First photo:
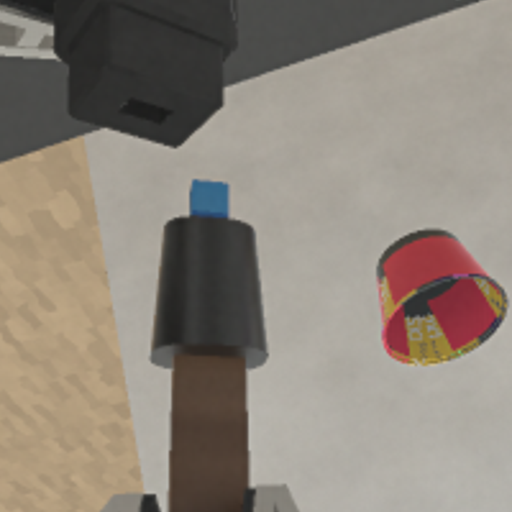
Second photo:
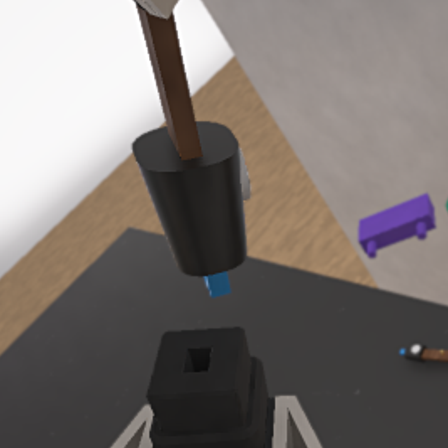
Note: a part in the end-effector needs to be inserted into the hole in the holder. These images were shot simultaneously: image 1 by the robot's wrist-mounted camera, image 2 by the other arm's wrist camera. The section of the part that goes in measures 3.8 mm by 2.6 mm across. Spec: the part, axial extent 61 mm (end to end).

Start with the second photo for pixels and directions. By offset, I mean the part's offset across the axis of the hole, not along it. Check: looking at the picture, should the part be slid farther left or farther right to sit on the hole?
Farther left
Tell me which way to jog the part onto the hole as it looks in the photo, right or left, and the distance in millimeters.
Left, 4.8 millimeters
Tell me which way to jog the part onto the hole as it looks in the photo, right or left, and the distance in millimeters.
Left, 4.8 millimeters
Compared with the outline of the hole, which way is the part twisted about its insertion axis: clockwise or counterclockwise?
It's twisted counterclockwise.
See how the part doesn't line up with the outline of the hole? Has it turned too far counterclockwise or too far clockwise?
counterclockwise
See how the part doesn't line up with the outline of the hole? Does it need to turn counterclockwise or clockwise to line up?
clockwise
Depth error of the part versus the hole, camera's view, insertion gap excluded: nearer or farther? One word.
farther
